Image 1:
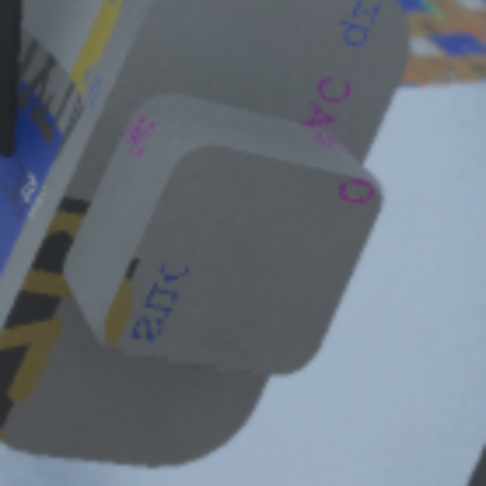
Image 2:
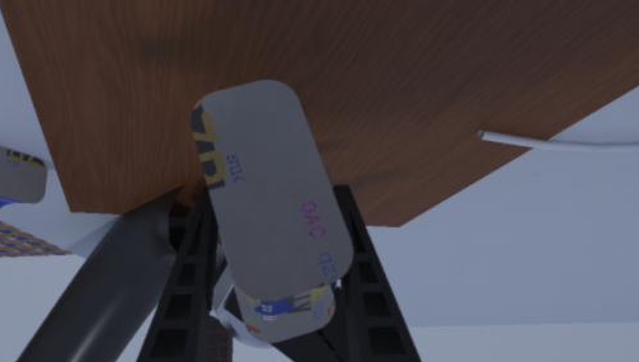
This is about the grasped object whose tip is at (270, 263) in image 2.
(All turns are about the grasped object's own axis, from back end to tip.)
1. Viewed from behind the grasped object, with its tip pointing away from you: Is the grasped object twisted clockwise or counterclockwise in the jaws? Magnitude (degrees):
16° counterclockwise
